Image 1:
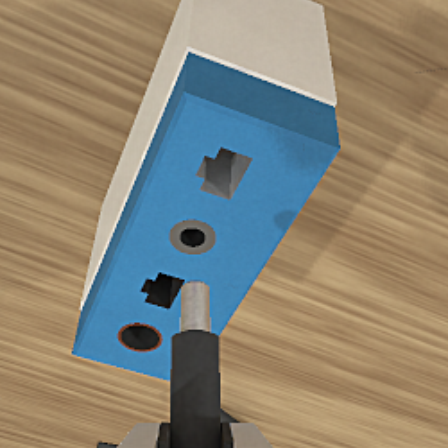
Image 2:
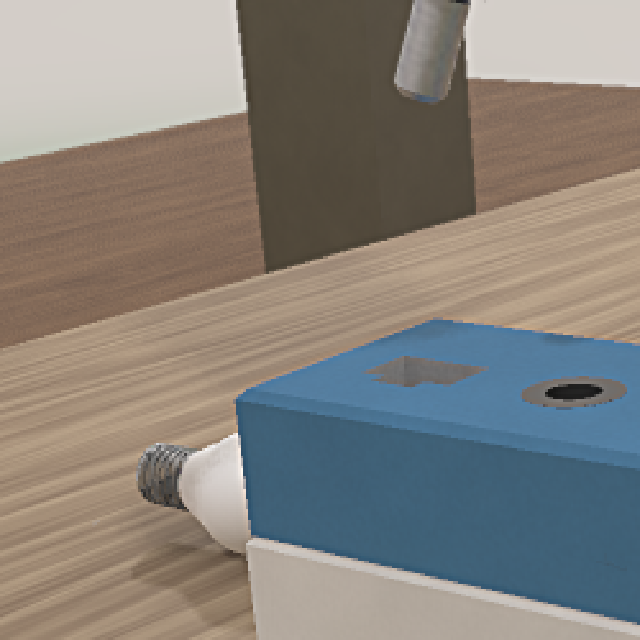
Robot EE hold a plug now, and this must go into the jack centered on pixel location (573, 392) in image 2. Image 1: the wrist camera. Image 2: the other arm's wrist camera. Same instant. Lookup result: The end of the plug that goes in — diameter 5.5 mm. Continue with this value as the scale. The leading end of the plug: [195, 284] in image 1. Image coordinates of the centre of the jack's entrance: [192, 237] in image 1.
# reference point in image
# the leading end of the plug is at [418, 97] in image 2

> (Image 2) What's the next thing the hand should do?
Tilt the plug's tail end 19° to the left and 3° further from the camera, pivoting on its tip. Shift the plug 14.0 mm to the right and 6.7 mm nearer to the camera. Then guide it straight in.
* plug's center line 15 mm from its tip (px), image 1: [195, 359]
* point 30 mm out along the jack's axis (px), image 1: [184, 336]
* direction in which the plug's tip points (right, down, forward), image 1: [0.00, -0.90, 0.43]
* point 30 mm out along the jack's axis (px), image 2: [559, 94]
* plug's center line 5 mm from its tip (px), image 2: [431, 47]
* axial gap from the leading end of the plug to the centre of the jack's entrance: 29.8 mm
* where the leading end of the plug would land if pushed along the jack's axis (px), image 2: [440, 383]
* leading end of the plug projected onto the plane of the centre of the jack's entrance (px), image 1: [202, 185]

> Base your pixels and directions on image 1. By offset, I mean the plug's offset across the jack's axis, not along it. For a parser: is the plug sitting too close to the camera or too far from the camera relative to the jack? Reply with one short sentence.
It is too close to the camera.
